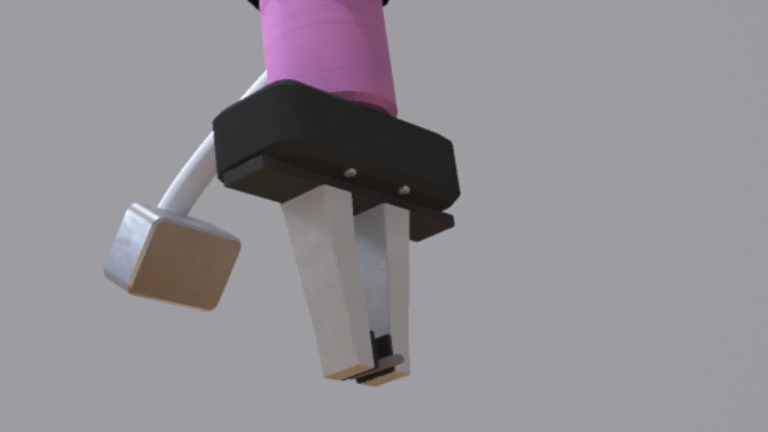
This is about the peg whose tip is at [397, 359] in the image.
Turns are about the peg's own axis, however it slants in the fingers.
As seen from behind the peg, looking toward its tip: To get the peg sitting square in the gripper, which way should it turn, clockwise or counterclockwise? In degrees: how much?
12° counterclockwise
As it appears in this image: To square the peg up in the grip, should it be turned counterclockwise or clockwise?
Clockwise
